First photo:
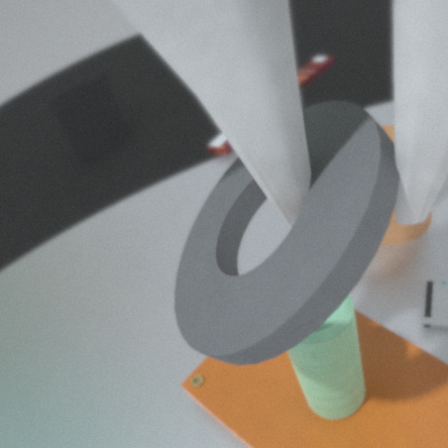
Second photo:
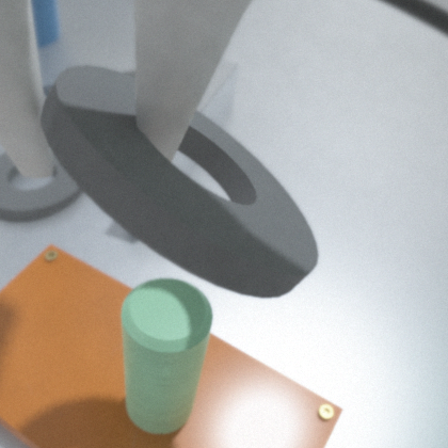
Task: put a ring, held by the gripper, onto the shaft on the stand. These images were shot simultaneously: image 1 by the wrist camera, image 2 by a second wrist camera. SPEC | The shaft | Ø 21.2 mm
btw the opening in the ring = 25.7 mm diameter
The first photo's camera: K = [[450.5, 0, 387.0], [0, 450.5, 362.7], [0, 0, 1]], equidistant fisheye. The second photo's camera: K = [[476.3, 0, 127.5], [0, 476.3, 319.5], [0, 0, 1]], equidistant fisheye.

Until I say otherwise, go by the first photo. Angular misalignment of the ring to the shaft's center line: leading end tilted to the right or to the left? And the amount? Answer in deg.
Right, 34°
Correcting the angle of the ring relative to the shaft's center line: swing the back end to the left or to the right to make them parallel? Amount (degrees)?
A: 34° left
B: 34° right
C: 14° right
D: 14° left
B
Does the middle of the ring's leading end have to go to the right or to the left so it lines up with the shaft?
Right
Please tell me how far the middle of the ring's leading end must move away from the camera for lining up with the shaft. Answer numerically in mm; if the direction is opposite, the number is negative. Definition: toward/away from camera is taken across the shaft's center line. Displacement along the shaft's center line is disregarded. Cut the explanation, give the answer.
+5
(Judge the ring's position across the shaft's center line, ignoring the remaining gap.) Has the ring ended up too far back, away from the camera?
No
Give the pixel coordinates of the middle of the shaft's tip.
(312, 305)
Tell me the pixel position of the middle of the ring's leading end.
(279, 229)
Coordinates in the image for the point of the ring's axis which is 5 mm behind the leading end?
(261, 217)
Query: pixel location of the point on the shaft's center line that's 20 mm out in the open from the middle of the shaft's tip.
(299, 252)
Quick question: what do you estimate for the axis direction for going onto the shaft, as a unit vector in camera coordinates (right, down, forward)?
[0.02, 0.50, 0.87]
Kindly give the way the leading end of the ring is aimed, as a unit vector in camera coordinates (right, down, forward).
[0.55, 0.29, 0.79]
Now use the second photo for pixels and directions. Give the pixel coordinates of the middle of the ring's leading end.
(181, 179)
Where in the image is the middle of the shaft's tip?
(167, 307)
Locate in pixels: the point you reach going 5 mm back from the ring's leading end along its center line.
(197, 158)
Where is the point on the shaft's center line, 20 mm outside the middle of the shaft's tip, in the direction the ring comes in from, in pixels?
(172, 246)
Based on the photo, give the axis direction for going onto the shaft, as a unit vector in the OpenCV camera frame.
[0.02, 0.57, 0.82]
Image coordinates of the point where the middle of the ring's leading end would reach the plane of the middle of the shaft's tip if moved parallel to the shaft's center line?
(172, 288)
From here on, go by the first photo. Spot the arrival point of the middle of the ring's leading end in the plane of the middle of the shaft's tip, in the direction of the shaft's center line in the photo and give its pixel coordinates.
(305, 322)
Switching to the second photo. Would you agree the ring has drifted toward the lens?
No
